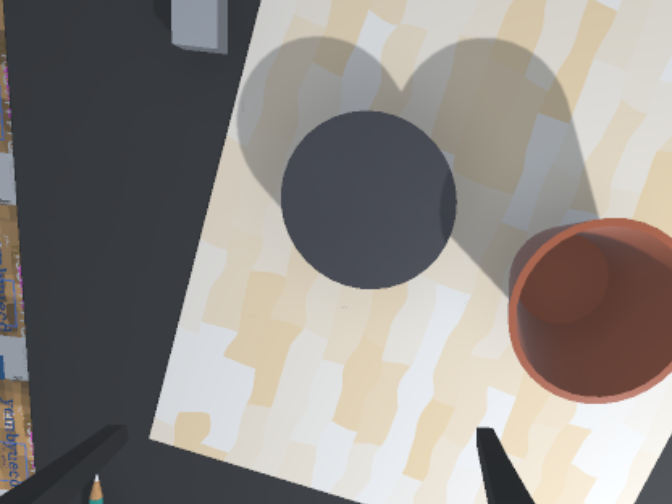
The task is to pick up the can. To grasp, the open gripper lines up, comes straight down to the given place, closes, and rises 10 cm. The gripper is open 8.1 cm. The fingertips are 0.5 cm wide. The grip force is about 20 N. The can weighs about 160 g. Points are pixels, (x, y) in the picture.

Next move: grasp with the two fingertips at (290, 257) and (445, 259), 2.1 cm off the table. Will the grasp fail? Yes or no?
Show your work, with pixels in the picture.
Way in: clear.
The fingers overlap it by 1.4 cm from their tips.
They meet a corner or a slope.
That's too steep for friction to hold.
Answer: Yes
